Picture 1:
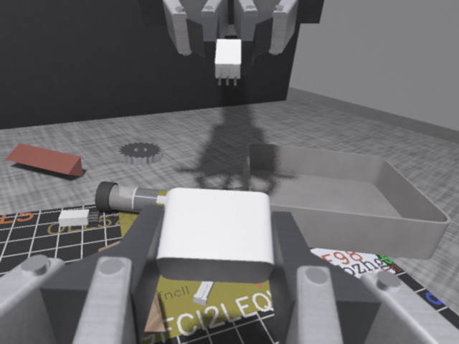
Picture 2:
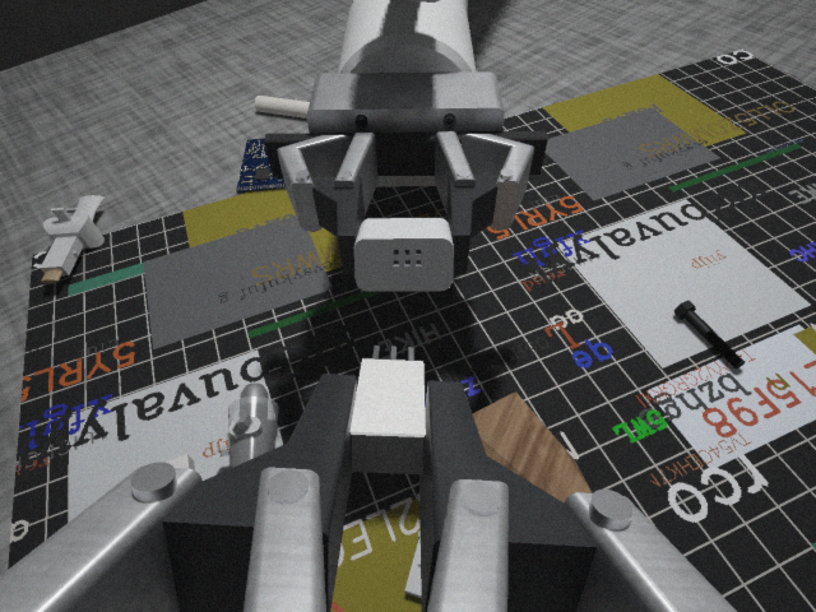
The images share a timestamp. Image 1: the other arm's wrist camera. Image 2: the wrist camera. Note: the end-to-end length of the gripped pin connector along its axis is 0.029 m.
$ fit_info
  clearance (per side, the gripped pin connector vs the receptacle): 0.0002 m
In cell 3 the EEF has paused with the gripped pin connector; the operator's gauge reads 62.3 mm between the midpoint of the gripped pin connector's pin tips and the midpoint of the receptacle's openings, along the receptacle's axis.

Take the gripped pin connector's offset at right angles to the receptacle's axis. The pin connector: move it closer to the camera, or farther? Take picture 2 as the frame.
Farther
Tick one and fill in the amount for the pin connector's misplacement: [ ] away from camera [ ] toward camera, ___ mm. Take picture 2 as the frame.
Toward camera, 2 mm
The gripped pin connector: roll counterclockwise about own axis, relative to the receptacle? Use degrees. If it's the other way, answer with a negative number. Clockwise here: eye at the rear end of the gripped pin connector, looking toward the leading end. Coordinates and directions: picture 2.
-3
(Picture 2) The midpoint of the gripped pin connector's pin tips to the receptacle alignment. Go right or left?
Right
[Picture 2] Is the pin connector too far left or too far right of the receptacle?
left
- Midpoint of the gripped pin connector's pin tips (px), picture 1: [227, 80]
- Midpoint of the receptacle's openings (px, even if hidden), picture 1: [215, 201]
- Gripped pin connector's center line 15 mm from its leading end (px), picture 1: [228, 62]
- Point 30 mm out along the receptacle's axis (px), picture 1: [219, 134]
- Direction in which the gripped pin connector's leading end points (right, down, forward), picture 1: [-0.02, 0.78, -0.62]
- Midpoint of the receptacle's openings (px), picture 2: [407, 257]
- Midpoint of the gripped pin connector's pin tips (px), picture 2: [393, 356]
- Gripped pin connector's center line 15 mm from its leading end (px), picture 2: [390, 399]
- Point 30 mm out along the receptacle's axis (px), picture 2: [405, 297]
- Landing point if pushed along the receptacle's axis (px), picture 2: [401, 252]
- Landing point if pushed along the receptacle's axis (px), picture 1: [221, 198]
